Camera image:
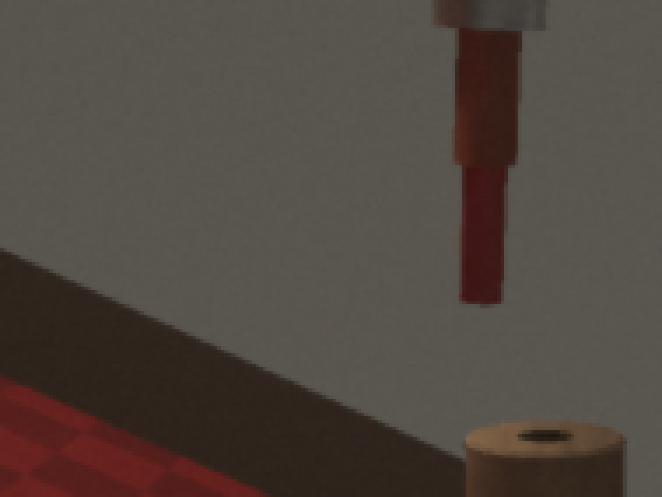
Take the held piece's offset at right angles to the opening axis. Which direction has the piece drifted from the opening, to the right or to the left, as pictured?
It has drifted to the left.
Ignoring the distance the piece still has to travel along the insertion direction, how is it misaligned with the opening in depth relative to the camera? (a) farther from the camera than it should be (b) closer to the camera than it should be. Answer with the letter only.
a
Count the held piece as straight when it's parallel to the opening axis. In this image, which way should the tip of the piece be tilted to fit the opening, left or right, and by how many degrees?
Right, 3 degrees
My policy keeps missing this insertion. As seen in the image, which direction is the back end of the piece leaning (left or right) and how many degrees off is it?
Right, 3 degrees
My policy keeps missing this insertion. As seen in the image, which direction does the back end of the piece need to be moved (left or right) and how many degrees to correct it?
Left, 3 degrees
